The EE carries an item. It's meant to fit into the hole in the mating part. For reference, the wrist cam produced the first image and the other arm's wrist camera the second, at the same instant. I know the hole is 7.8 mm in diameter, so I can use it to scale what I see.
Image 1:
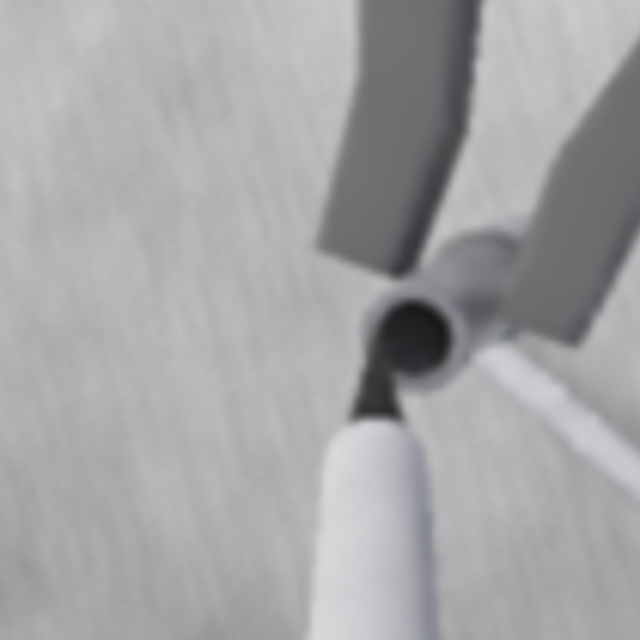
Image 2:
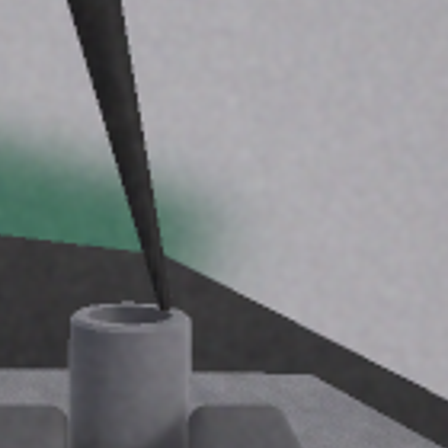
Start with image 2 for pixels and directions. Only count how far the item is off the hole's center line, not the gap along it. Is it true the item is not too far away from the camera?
No
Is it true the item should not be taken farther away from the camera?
Yes
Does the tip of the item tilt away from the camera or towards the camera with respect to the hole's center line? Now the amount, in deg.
towards, 1.6 degrees
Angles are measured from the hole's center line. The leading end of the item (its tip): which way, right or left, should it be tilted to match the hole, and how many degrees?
Left, 13.7°
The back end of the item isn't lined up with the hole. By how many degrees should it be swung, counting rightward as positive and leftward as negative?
+13.7°
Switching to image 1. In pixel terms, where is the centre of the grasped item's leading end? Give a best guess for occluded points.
[377, 336]
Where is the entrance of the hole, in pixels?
[414, 338]
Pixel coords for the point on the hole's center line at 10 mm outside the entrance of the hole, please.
[392, 353]
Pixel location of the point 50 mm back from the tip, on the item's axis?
[375, 513]
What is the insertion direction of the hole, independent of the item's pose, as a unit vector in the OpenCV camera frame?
[0.24, -0.13, 0.96]
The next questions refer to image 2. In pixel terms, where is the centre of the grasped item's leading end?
[166, 309]
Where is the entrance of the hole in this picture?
[130, 314]
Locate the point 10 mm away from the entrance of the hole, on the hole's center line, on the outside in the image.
[131, 207]
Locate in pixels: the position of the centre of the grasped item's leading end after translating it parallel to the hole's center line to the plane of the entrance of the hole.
[166, 312]
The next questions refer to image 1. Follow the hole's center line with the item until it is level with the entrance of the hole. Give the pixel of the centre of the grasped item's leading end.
[377, 336]
